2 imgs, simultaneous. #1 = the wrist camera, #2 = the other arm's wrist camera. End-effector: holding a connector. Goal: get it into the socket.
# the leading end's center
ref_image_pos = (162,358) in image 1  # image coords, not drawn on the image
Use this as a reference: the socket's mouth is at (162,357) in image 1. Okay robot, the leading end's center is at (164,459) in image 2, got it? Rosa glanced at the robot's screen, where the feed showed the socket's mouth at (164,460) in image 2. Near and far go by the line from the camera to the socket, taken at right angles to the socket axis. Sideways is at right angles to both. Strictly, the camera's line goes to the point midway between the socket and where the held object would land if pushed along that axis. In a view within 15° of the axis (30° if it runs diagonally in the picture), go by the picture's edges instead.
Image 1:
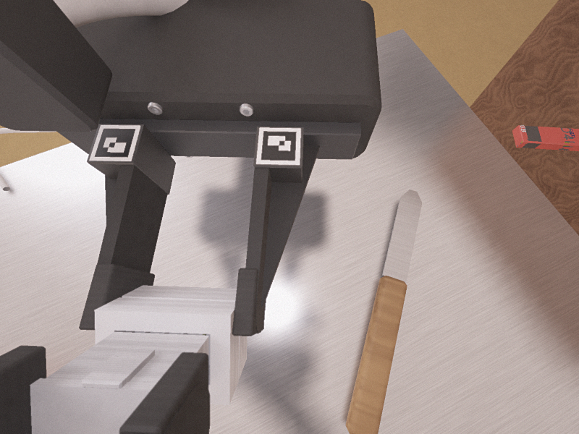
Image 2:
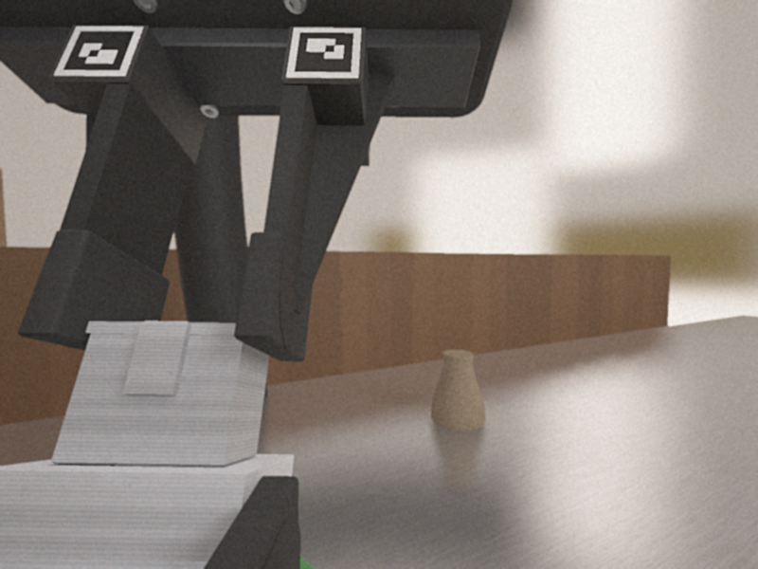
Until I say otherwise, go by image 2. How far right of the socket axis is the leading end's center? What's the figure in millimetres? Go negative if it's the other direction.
0

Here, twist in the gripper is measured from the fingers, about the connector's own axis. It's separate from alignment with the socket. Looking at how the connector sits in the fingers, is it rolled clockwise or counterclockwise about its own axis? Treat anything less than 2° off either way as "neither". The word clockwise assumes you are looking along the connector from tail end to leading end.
neither

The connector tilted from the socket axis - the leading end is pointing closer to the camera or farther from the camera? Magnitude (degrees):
0°

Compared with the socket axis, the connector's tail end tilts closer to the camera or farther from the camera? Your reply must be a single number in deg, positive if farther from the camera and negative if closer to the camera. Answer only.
0
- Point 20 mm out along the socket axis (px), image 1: (111,412)
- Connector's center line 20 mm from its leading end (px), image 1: (111,413)
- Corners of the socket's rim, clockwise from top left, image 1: (114,330), (210,334), (210,385), (115,380)
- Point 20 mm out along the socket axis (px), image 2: (188,346)
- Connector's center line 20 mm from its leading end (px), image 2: (188,345)
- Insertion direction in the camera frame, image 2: [-0.01, 0.94, -0.34]
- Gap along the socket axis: 0 mm
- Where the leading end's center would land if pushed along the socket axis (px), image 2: (164,460)
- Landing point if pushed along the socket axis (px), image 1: (162,357)
